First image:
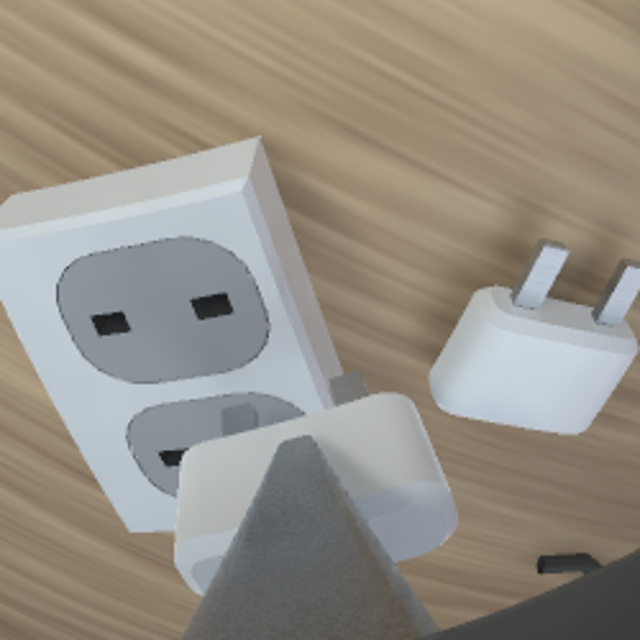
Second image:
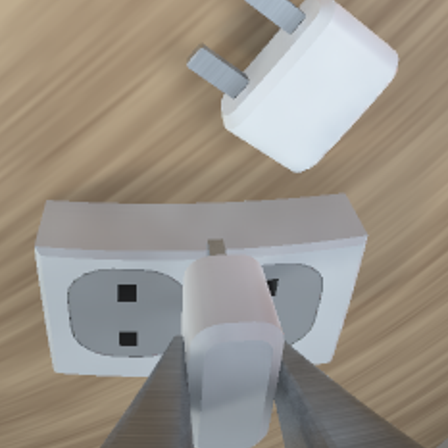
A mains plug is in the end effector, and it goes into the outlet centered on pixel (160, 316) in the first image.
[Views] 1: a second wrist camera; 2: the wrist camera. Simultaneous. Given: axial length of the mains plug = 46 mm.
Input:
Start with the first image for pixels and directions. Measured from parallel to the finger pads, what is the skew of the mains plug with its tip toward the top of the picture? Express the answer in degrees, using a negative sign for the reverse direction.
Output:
0
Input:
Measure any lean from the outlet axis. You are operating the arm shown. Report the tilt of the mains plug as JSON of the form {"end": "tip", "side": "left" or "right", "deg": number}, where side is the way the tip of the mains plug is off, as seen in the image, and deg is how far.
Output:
{"end": "tip", "side": "left", "deg": 7}
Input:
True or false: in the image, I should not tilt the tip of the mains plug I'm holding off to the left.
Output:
True
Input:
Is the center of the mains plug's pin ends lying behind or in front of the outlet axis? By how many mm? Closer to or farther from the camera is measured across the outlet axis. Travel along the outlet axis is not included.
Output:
10 mm behind
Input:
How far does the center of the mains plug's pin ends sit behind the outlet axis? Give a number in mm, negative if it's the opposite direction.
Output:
10
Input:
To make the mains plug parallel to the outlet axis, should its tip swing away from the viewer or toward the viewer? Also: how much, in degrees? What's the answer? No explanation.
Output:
5° toward
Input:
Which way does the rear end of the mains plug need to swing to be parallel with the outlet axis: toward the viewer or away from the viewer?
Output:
away
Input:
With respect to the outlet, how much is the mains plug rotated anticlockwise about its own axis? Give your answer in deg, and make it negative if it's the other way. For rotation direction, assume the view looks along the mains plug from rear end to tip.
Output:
0
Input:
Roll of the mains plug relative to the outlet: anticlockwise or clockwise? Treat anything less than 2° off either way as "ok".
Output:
ok
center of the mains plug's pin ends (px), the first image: [293, 396]
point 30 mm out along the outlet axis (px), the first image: [122, 407]
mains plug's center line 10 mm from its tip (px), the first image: [298, 425]
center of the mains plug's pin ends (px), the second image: [212, 280]
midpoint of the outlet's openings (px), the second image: [127, 317]
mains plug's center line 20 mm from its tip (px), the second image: [220, 326]
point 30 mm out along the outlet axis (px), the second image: [125, 397]
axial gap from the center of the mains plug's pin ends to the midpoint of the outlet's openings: 5 mm
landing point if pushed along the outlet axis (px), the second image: [210, 268]
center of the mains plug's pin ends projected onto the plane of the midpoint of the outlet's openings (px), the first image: [294, 381]
